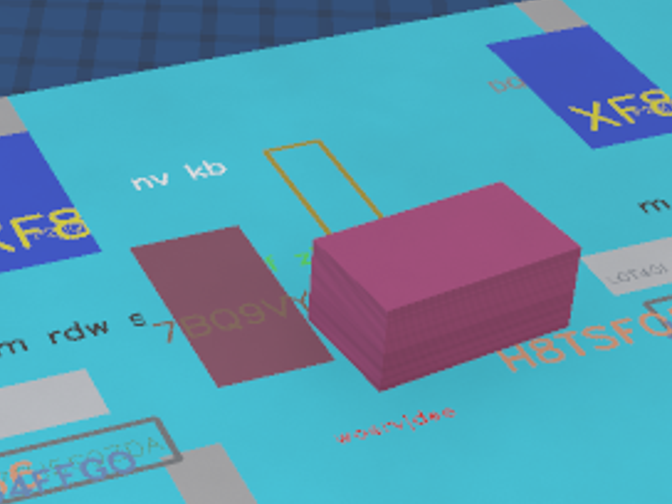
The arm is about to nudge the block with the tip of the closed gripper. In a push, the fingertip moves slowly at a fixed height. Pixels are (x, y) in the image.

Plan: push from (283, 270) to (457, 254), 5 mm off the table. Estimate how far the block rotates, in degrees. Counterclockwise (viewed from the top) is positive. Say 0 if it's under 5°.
-12
